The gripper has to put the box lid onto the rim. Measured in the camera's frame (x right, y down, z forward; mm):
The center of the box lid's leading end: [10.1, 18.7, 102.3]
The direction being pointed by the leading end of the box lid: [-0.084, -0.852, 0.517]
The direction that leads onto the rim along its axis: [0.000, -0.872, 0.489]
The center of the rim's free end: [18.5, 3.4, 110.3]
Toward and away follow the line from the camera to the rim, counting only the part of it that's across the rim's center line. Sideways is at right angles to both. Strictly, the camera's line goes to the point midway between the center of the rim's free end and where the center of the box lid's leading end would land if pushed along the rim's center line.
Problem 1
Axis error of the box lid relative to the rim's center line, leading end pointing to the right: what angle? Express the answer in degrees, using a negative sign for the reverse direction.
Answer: -5
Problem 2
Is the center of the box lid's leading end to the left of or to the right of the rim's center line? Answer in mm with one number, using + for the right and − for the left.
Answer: -8.4
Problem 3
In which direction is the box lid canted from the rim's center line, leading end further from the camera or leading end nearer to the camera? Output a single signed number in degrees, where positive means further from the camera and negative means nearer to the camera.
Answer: 1
